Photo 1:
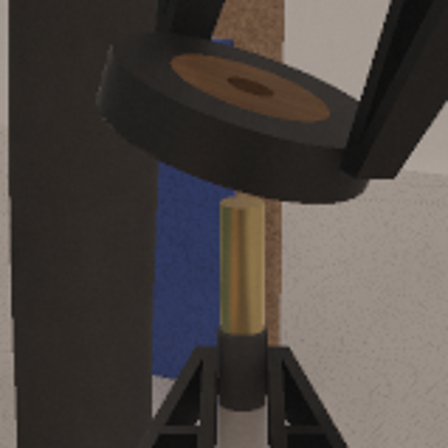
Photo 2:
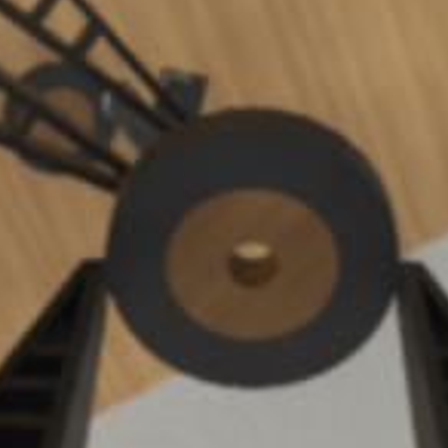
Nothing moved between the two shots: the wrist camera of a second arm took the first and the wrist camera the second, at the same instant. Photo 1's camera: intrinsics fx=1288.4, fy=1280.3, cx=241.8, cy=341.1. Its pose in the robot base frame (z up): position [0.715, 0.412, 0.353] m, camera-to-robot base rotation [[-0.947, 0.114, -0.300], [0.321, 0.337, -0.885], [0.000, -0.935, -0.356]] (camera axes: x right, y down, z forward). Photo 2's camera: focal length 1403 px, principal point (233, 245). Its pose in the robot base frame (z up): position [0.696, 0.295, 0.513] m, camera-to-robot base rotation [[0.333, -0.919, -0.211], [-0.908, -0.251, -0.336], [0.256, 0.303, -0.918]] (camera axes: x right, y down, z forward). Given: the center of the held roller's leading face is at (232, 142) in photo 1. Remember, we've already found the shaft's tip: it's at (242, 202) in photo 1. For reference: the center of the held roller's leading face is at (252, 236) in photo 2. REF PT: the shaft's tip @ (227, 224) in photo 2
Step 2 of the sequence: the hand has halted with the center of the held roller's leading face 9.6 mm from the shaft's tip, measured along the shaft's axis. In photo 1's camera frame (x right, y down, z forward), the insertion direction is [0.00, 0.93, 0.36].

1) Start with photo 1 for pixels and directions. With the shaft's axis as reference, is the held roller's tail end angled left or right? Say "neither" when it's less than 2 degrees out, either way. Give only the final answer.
right
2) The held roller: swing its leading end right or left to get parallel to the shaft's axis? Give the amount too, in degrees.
right, 17.7 degrees
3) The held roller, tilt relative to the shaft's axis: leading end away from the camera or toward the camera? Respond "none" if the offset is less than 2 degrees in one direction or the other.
away
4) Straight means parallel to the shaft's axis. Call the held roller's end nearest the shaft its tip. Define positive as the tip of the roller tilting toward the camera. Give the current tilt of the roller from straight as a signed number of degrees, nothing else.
-5.5
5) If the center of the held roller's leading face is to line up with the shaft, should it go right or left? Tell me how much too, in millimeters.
right, 1.6 mm
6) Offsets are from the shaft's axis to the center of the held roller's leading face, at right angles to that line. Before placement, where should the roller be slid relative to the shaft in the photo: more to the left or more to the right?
It should be slid more to the right.
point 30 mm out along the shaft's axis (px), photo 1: (242, 13)
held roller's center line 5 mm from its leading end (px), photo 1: (241, 114)
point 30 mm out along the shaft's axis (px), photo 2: (279, 284)
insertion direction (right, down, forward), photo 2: [-0.25, -0.30, 0.92]
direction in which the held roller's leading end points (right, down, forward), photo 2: [0.02, -0.48, 0.88]
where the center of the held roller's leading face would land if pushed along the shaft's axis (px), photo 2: (237, 219)
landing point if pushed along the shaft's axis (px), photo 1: (232, 201)
